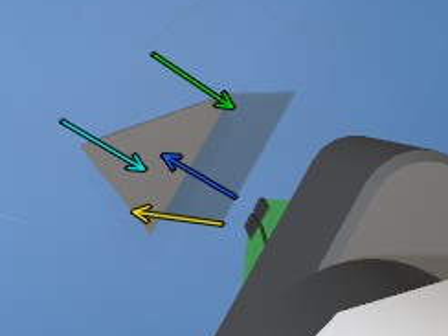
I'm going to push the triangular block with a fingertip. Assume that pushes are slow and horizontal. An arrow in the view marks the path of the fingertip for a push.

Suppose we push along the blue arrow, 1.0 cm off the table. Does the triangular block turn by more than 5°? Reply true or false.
false
